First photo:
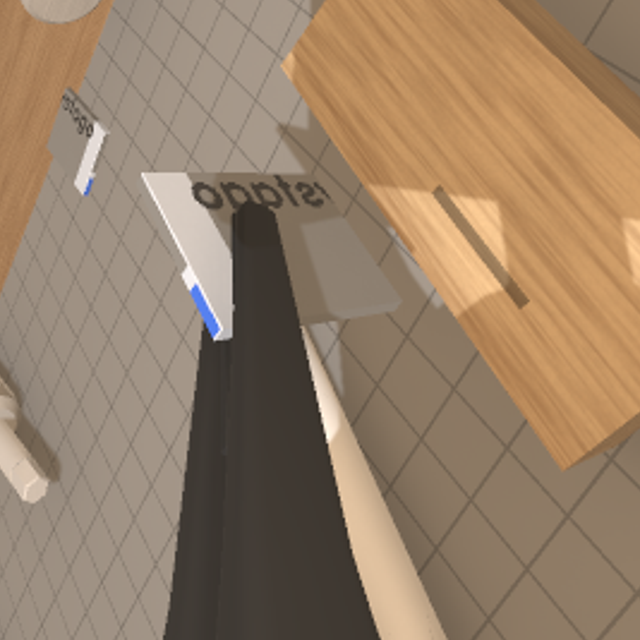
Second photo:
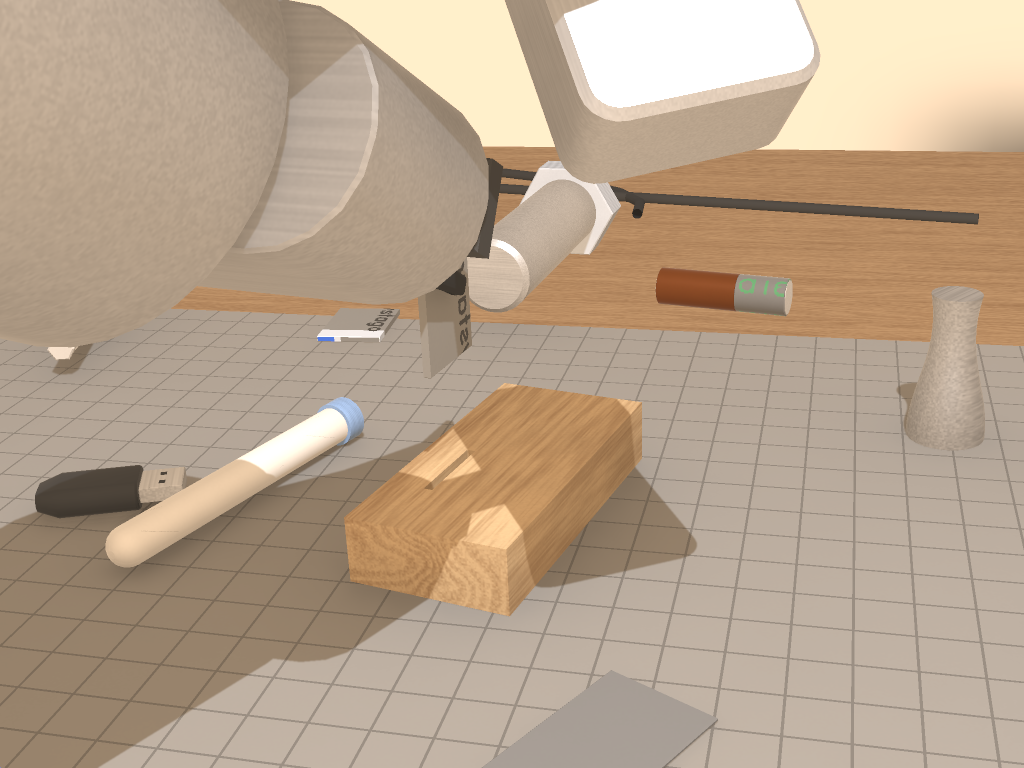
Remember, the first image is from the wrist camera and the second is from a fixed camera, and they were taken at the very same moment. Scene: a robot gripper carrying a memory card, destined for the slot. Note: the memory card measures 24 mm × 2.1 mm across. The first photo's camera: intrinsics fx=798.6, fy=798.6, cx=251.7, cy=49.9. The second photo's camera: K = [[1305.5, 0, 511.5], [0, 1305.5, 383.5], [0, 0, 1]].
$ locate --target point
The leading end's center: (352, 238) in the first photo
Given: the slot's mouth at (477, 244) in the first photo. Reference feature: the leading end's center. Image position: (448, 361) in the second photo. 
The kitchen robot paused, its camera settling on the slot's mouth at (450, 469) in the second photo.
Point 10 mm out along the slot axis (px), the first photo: (442, 247)
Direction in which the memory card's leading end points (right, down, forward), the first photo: [0.75, 0.11, 0.65]
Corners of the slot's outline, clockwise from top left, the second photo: (423, 488), (467, 449), (475, 451), (432, 490)
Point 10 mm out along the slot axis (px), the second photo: (447, 434)
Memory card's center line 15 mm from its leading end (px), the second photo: (444, 305)
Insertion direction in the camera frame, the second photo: [0.04, 0.92, 0.38]
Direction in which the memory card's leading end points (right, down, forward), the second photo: [0.04, 0.92, 0.38]
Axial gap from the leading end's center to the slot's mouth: 29.1 mm
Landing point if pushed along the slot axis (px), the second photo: (455, 464)
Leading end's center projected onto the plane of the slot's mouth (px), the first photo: (466, 230)

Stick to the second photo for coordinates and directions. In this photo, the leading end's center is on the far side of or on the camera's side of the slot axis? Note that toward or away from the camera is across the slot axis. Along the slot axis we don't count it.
Far side

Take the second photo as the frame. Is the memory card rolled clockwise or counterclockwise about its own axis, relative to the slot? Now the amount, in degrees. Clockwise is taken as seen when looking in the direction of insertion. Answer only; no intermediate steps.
Counterclockwise, 2°
